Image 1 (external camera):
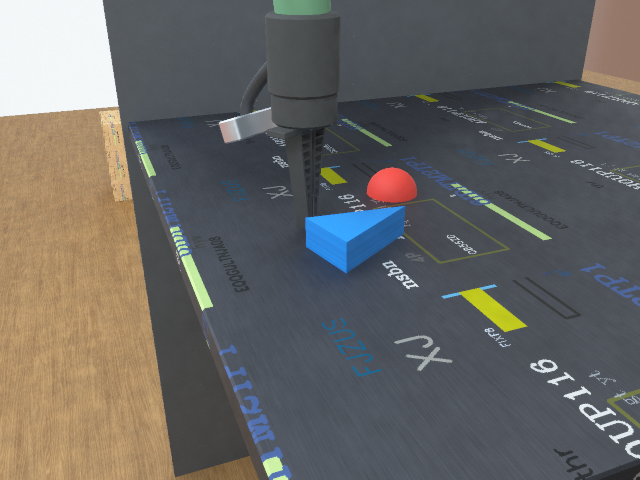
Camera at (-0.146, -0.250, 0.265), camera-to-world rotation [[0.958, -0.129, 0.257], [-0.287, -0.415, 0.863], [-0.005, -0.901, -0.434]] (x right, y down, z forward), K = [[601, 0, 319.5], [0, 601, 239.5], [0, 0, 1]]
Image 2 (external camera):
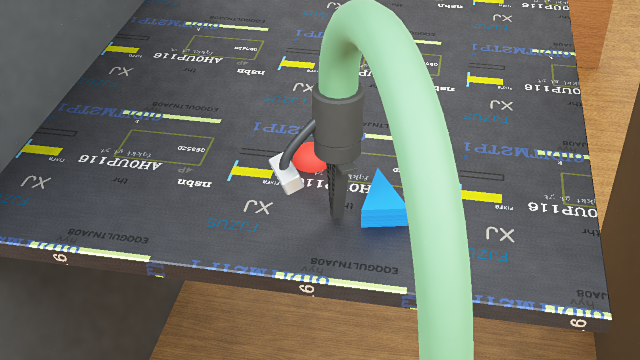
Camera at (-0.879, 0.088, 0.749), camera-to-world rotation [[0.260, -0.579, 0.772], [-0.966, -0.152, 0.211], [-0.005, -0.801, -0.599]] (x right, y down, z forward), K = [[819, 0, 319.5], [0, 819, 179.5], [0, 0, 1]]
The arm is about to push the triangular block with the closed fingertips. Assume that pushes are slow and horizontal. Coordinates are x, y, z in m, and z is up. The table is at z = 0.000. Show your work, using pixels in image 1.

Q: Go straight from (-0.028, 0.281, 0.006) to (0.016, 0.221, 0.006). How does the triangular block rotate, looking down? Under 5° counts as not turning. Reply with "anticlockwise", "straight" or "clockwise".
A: Center of mass: (353, 235)
Path: (281, 237) to (342, 257)
Looking along the push, its line passes 0.029 m right of the center of mass.
Pushing on the right turns it counterclockwise.
Answer: anticlockwise
